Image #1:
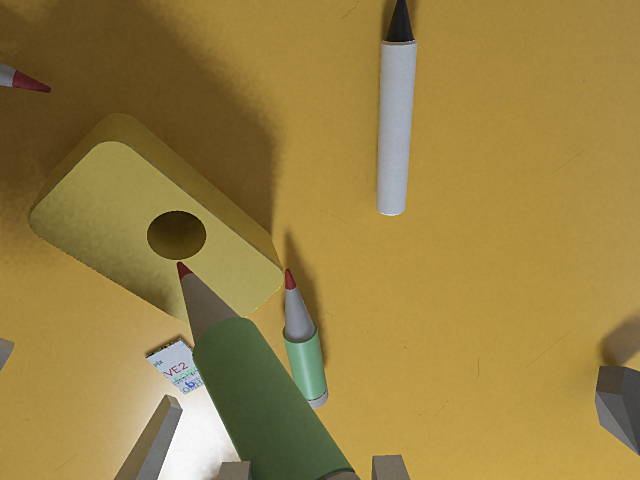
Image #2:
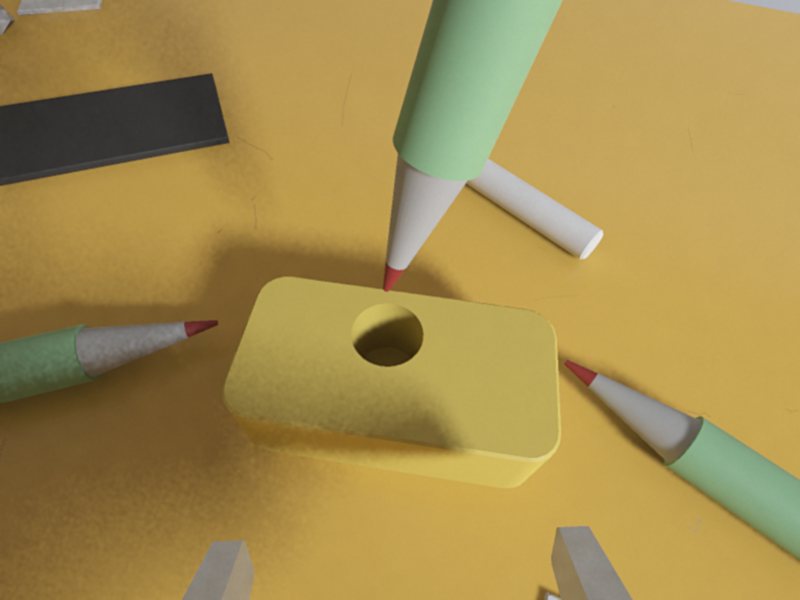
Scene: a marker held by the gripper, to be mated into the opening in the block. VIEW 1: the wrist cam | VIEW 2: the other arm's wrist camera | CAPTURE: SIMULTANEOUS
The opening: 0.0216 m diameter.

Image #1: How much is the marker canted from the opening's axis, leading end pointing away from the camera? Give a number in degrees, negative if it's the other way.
-2
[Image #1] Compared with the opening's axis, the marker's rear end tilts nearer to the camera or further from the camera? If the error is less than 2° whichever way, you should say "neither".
neither
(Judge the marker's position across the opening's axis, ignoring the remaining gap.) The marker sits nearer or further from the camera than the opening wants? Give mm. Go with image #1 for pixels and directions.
Nearer, 1.5 mm.
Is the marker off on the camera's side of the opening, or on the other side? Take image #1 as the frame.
the camera's side
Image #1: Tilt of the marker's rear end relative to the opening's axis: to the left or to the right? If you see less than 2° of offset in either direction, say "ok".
Right
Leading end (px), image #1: (179, 263)
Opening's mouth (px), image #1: (177, 236)
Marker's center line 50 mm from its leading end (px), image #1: (239, 367)
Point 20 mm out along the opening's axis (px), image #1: (178, 265)
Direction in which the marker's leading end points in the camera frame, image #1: [-0.52, -0.50, 0.70]
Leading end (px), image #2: (386, 289)
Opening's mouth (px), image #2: (387, 333)
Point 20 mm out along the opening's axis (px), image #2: (388, 295)
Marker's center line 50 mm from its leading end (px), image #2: (453, 111)
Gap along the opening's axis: 21.1 mm
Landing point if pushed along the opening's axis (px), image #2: (385, 329)
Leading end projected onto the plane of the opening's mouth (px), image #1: (177, 232)
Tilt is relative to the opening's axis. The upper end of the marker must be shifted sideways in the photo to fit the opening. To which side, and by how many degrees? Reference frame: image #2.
Left, 14°
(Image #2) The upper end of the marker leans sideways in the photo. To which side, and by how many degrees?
Right, 14°
